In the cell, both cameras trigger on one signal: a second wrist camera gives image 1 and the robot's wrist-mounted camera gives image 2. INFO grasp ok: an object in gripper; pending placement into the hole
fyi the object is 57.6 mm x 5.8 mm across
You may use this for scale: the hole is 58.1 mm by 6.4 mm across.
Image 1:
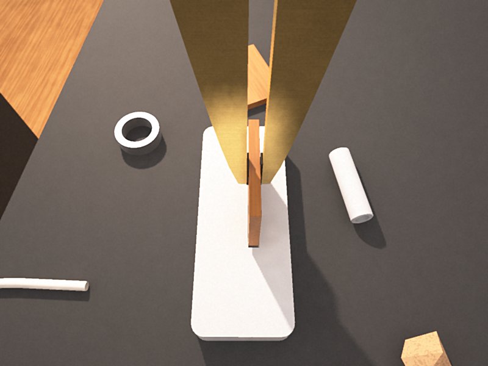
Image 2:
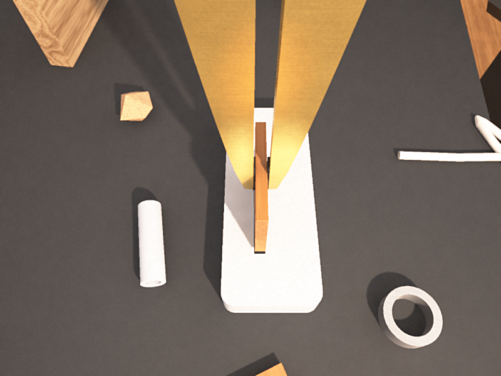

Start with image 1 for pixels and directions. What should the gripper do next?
It's lined up and straight, so push it straight in.
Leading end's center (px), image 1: [252, 199]
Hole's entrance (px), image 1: [253, 201]
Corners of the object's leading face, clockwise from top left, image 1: [247, 159], [256, 159], [258, 245], [248, 245]
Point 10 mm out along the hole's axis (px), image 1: [253, 194]
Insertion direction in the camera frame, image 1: [0.00, 0.48, 0.88]
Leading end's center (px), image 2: [259, 204]
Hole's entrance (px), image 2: [259, 206]
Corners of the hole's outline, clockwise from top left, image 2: [253, 165], [263, 165], [265, 253], [254, 253]
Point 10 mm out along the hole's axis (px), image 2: [259, 199]
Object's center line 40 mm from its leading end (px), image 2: [261, 168]
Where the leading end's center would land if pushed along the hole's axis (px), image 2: [259, 206]
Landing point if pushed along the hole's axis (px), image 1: [252, 201]
